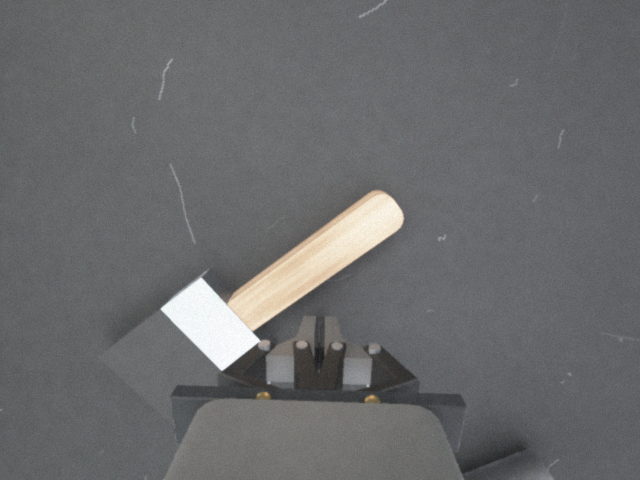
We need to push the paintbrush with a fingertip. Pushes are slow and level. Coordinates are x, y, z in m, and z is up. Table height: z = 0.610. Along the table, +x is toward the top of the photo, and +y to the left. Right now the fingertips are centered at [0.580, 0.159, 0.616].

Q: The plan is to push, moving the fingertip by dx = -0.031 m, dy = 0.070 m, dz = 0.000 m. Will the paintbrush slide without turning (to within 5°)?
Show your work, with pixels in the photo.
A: The push goes from [319, 327] to [186, 377].
In the photo, it goes mostly left.
The center of mass is at [231, 319].
The push's line passes below the center of mass.
Pushing left, below the center of mass, turns it clockwise.
Answer: No
